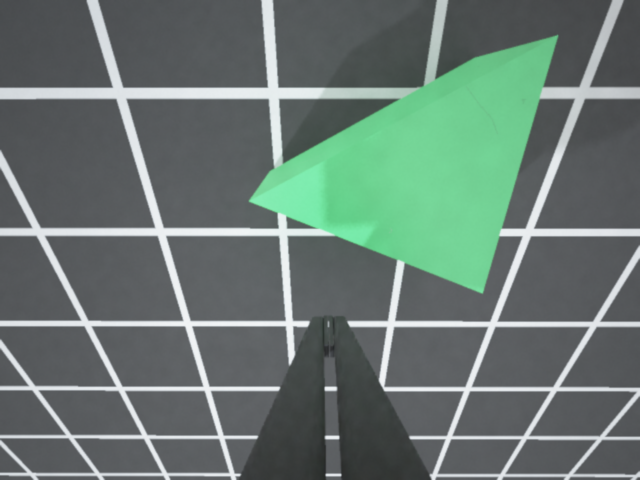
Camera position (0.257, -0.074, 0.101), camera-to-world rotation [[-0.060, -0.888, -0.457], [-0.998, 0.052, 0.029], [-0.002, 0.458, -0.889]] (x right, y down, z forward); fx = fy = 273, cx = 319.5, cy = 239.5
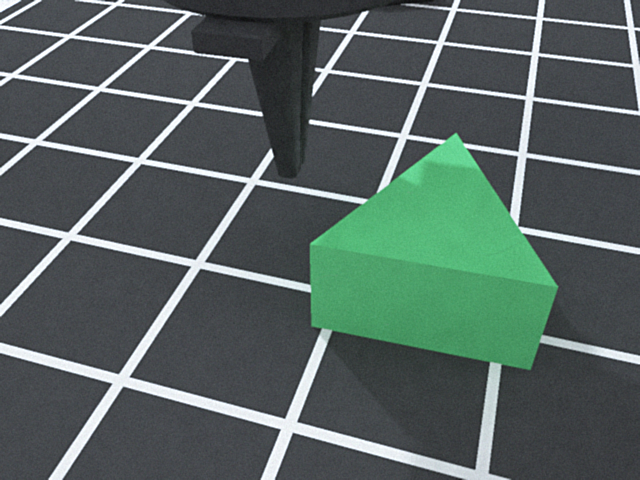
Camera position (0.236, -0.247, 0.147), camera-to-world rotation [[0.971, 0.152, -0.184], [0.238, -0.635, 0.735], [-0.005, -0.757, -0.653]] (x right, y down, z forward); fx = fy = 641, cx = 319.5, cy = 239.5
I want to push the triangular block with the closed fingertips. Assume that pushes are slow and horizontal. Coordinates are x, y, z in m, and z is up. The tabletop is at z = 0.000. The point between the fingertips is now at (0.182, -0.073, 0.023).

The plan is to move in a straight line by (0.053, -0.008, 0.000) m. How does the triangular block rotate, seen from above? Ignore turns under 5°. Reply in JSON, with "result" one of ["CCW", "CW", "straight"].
{"result": "CW"}
